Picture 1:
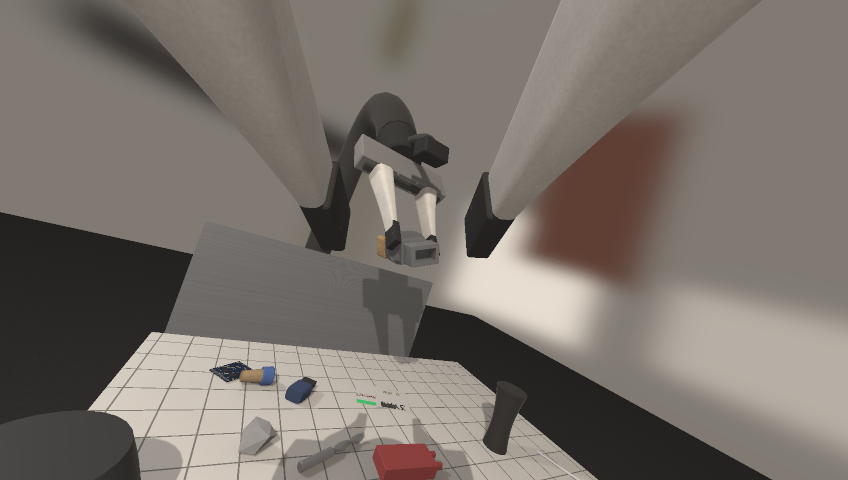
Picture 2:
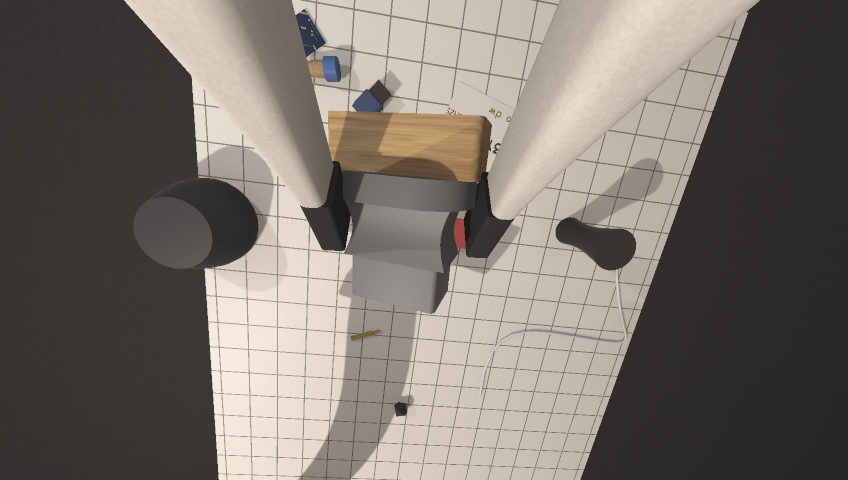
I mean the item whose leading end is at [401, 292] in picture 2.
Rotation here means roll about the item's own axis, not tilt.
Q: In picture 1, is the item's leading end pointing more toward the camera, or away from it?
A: toward

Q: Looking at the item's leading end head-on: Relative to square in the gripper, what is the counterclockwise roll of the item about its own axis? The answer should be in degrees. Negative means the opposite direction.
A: +22
